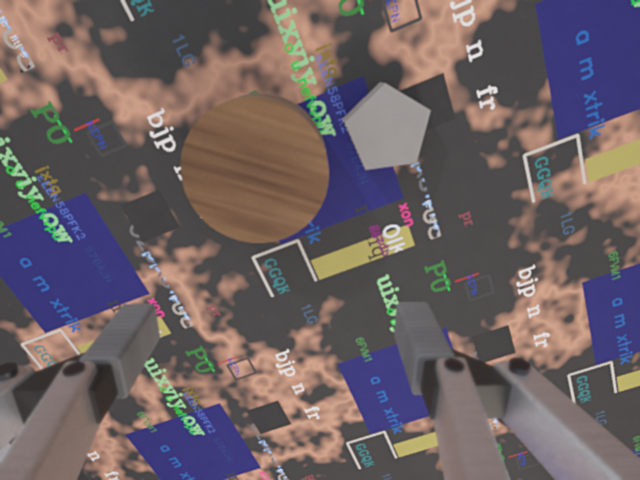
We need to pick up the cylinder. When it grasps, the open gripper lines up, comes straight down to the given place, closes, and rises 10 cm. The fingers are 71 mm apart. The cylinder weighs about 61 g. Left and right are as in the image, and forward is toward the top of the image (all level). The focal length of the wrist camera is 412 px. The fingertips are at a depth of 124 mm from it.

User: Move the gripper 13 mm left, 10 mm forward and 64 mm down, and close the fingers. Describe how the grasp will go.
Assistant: The fingers miss it, and close on air.
